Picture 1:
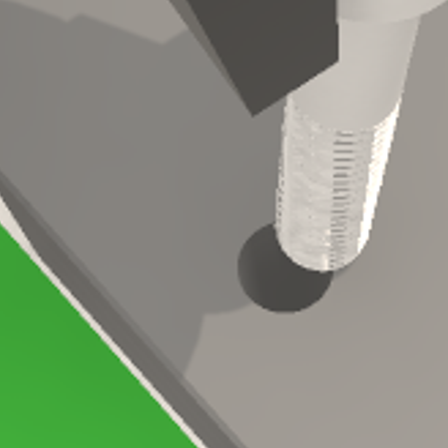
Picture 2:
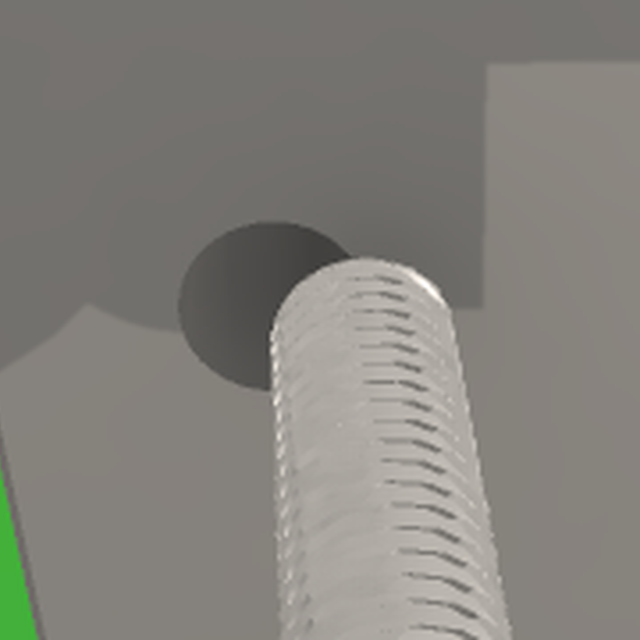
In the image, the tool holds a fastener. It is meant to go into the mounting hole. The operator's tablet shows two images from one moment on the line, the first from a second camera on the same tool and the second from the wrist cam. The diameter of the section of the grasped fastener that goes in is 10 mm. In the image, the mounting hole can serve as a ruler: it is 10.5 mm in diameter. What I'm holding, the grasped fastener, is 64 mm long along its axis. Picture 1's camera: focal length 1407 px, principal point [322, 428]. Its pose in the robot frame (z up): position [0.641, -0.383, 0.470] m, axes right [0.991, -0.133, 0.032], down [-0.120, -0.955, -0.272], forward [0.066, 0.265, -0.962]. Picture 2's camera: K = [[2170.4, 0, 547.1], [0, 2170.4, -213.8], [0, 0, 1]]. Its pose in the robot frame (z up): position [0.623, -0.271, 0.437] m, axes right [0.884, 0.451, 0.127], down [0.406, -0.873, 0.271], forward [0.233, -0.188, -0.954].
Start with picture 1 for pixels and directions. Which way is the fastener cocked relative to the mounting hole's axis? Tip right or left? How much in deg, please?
left, 5.0°

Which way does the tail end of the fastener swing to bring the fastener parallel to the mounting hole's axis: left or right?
left

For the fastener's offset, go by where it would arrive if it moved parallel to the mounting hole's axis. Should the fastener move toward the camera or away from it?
toward

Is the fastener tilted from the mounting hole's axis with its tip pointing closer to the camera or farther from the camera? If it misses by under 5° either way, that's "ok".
ok

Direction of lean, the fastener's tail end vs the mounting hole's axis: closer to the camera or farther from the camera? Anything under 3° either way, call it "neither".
neither
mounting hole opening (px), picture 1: [285, 266]
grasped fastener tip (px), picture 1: [321, 229]
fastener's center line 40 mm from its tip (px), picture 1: [353, 31]
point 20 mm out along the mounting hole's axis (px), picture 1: [275, 194]
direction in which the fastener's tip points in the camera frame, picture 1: [-0.06, 0.25, 0.97]
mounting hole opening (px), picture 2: [273, 307]
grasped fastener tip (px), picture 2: [361, 334]
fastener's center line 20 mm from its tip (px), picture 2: [388, 575]
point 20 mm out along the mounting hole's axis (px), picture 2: [245, 528]
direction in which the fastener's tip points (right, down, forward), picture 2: [-0.14, -0.30, 0.94]
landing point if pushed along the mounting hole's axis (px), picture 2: [363, 302]
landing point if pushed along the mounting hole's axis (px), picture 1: [322, 241]
